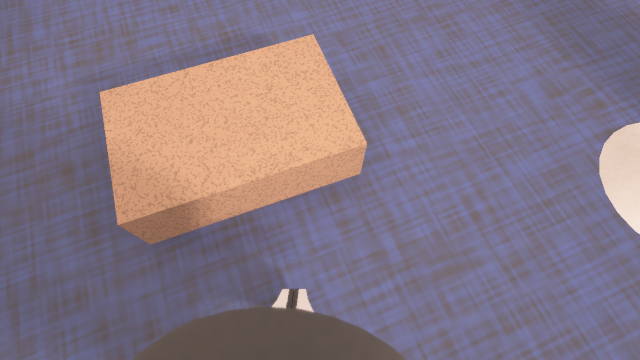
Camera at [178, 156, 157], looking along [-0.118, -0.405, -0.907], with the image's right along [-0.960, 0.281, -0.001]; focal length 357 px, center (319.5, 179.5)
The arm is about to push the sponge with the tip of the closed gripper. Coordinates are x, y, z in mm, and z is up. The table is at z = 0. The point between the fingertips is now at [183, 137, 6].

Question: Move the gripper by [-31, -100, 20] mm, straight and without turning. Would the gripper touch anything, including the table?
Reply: Yes.

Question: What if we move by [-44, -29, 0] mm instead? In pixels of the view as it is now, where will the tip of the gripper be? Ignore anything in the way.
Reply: [372, 206]

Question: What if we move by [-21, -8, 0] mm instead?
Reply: [339, 268]

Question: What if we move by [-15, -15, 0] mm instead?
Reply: [320, 256]
